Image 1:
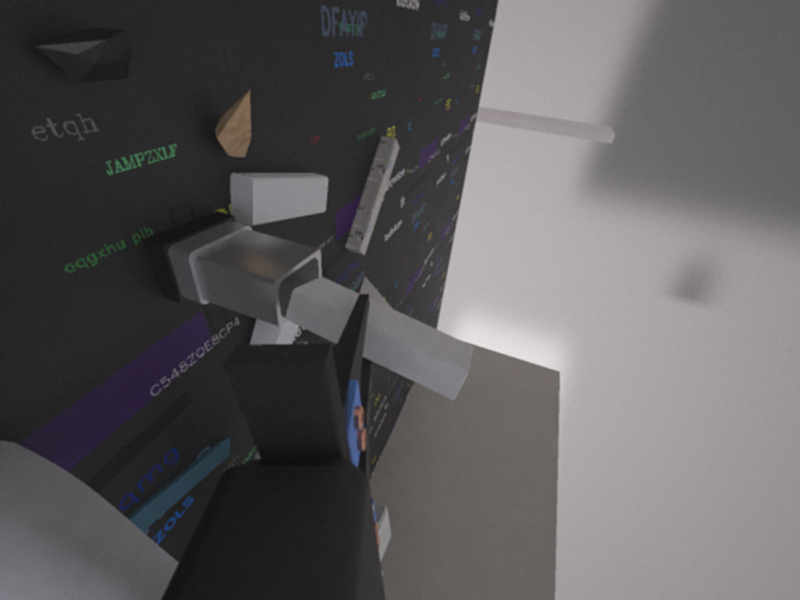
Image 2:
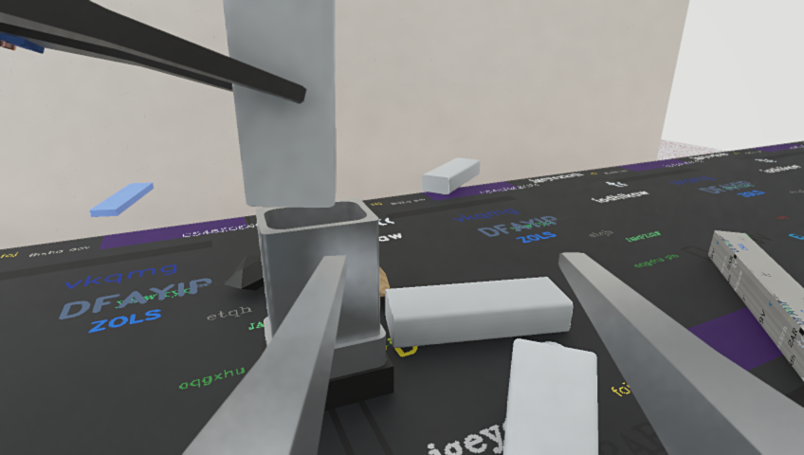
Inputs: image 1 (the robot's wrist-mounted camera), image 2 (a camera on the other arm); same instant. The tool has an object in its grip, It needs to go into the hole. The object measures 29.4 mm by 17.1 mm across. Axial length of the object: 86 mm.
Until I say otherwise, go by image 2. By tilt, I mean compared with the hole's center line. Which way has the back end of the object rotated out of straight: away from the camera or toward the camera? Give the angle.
Toward the camera, 9.3°
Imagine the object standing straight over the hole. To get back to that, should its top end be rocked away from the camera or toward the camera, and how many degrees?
Away from the camera, 9.3 degrees.
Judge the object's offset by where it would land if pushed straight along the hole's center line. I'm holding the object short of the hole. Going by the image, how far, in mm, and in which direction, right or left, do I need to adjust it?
7.3 mm, right
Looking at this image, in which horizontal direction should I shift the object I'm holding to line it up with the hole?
To the right.
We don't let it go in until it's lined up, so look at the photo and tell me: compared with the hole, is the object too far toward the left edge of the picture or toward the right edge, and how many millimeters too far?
Toward the left edge, 7.3 mm
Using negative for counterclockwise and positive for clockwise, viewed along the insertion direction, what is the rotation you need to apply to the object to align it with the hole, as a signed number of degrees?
-15.7°
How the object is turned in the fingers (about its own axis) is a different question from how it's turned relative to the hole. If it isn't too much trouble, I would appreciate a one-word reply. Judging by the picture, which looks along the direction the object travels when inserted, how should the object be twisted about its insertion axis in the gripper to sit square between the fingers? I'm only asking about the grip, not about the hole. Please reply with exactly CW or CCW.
CCW
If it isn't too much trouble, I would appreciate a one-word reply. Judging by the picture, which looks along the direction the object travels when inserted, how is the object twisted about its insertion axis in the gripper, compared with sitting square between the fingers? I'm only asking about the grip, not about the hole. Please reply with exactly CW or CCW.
CW
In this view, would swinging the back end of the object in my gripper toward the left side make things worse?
No
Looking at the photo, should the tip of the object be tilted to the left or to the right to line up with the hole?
To the right.
